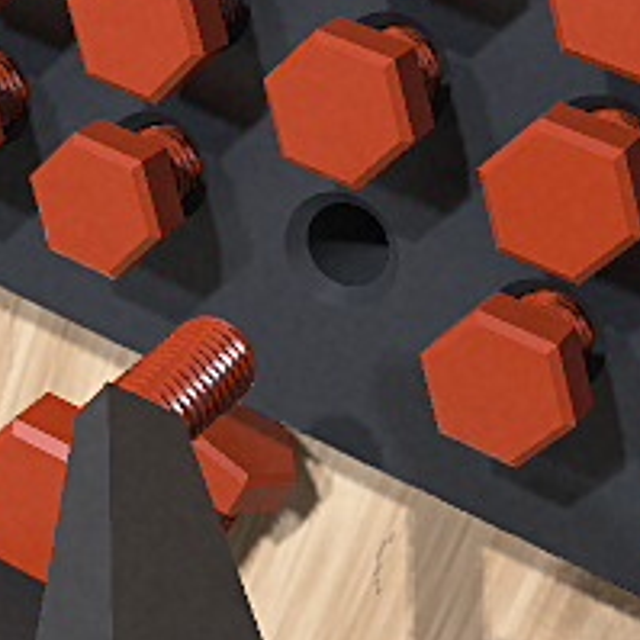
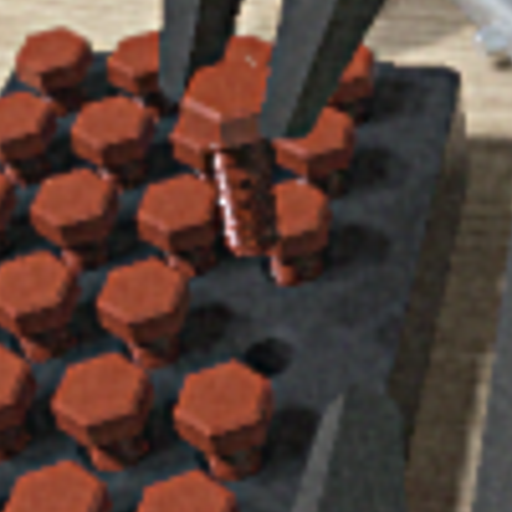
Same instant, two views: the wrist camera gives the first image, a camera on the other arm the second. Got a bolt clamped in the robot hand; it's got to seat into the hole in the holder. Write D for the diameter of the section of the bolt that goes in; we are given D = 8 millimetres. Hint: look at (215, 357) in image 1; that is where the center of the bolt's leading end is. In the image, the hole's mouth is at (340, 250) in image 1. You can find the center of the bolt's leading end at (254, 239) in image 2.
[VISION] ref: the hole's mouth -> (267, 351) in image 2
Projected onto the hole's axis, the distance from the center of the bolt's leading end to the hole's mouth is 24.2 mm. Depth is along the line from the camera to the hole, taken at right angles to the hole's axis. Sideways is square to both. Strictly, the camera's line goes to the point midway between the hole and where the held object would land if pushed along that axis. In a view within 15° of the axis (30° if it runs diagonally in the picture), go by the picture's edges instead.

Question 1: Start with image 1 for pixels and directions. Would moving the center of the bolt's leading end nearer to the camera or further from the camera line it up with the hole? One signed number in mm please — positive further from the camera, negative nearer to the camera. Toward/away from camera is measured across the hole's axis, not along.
-1.4
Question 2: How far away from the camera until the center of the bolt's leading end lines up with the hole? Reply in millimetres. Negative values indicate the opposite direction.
-1.4
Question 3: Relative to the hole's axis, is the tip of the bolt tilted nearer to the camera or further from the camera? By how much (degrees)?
1° nearer
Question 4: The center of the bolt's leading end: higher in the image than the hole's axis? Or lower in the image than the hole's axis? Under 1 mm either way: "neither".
neither
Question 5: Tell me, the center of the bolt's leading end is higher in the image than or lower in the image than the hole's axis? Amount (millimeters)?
0.4 mm lower
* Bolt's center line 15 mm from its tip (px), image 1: (128, 432)
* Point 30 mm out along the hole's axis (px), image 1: (192, 371)
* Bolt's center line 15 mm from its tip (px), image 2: (243, 162)
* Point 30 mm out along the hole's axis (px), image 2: (240, 208)
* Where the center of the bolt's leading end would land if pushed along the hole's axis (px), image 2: (275, 353)
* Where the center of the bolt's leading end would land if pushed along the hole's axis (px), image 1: (333, 261)
